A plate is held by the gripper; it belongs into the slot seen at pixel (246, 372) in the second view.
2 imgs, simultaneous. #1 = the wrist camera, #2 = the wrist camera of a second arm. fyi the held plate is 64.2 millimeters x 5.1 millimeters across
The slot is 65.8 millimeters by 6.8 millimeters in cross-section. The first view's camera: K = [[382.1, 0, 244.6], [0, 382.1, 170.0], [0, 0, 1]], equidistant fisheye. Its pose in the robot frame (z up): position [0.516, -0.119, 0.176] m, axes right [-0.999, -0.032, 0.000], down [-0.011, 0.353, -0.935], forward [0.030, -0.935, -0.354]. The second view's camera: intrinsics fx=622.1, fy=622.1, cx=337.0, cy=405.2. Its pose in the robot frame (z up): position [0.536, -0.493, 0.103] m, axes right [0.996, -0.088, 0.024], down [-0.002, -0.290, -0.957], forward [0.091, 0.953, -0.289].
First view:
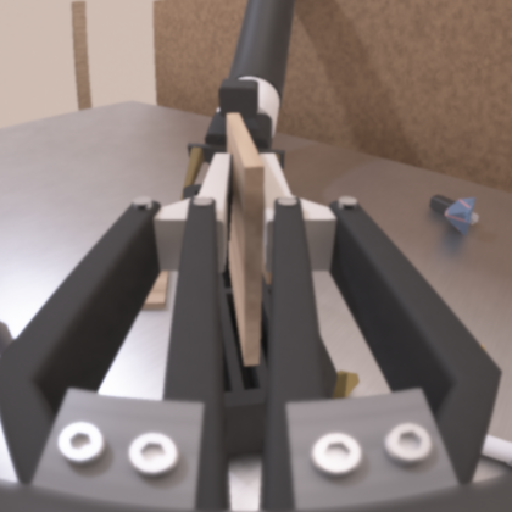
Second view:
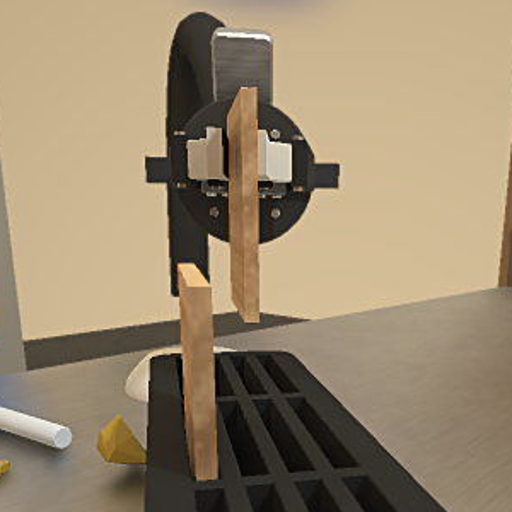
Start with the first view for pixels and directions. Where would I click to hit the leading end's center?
(241, 308)

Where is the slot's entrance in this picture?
(240, 334)

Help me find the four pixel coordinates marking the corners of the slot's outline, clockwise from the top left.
(225, 293), (238, 292), (260, 387), (244, 389)

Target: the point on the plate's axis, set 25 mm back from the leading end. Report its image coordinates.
(241, 260)

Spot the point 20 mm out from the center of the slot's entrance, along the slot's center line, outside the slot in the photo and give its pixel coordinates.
(240, 303)

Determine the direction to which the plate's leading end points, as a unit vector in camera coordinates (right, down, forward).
[0.00, 0.94, 0.35]

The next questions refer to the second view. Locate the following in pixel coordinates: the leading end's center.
(243, 310)

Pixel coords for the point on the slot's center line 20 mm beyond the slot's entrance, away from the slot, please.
(245, 322)

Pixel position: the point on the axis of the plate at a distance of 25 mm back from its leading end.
(242, 245)

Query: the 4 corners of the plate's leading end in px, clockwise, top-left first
(231, 299), (242, 299), (259, 323), (245, 323)

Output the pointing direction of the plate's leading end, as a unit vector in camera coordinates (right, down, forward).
[-0.02, 0.96, 0.29]

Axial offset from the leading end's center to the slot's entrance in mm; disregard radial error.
23.8 mm

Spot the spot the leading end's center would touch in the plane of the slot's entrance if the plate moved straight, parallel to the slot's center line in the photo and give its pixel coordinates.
(244, 368)

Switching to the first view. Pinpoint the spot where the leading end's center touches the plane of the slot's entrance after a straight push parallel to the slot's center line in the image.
(242, 346)

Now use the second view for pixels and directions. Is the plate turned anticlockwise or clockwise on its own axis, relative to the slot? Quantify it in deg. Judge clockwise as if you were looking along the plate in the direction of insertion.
clockwise, 2°

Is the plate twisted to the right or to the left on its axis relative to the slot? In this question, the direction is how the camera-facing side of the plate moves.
left

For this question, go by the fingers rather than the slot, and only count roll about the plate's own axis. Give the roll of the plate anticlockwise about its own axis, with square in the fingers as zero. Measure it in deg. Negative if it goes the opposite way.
7

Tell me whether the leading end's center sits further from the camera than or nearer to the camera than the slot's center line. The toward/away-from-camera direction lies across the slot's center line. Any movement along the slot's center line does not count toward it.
further
